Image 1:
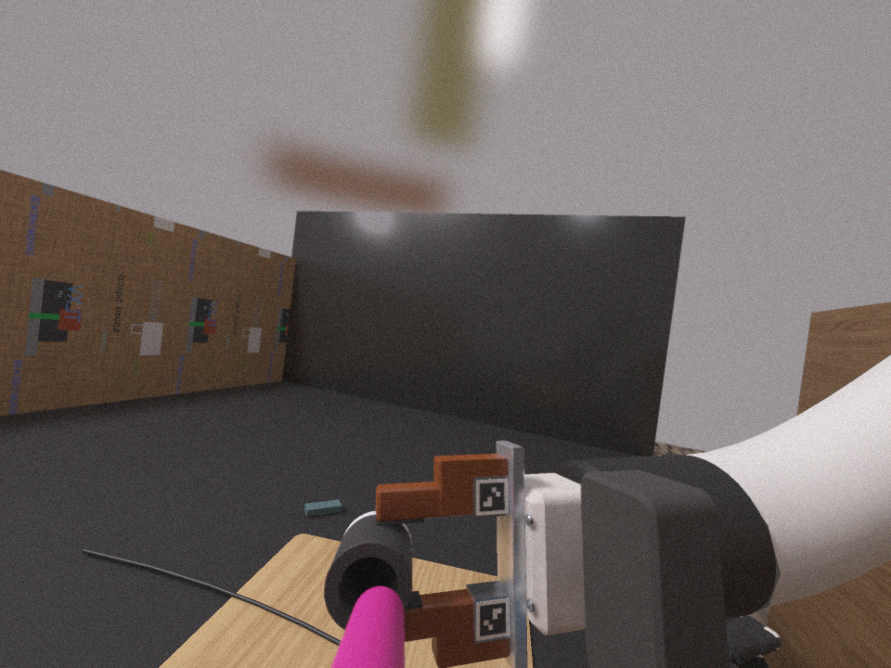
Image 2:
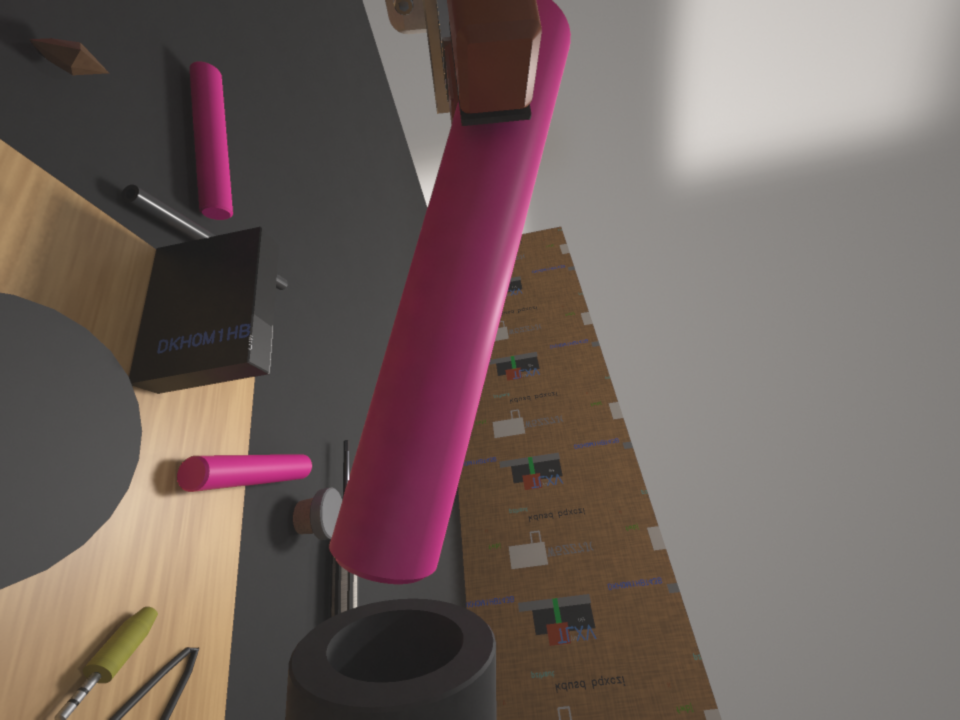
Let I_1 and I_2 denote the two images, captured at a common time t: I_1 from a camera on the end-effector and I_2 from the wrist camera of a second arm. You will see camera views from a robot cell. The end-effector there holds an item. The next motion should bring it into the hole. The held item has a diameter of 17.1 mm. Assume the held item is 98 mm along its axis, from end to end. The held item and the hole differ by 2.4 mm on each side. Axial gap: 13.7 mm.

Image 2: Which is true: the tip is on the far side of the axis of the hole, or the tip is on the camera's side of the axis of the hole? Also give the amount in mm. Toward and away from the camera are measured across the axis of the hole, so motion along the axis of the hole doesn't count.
4.3 mm to the camera's side

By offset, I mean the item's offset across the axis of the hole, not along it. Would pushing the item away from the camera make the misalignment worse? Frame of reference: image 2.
No

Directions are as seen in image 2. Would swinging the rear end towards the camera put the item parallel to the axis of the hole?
No

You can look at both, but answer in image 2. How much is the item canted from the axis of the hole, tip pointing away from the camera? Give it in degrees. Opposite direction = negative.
4

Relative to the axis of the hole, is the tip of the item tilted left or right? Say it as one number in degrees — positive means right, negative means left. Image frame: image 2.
-14

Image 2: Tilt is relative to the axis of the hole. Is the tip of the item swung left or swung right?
It's swung left.

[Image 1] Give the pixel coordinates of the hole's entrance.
(368, 588)

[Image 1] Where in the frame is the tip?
(378, 615)

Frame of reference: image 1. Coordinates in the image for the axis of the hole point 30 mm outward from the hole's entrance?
(357, 643)

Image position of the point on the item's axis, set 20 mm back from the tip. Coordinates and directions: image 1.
(374, 638)

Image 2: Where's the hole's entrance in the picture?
(397, 640)

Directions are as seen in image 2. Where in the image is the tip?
(382, 561)

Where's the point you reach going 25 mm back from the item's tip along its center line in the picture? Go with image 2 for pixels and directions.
(424, 407)

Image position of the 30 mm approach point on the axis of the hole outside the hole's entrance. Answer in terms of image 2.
(402, 453)

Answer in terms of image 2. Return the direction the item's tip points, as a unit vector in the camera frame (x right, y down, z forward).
[-0.25, 0.96, -0.13]

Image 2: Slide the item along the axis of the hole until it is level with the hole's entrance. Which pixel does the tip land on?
(379, 656)

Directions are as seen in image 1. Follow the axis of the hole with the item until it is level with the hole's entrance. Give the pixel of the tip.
(381, 593)

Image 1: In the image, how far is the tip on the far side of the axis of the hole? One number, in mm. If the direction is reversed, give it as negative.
1.1

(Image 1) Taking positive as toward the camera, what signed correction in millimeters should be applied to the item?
+1.1 mm
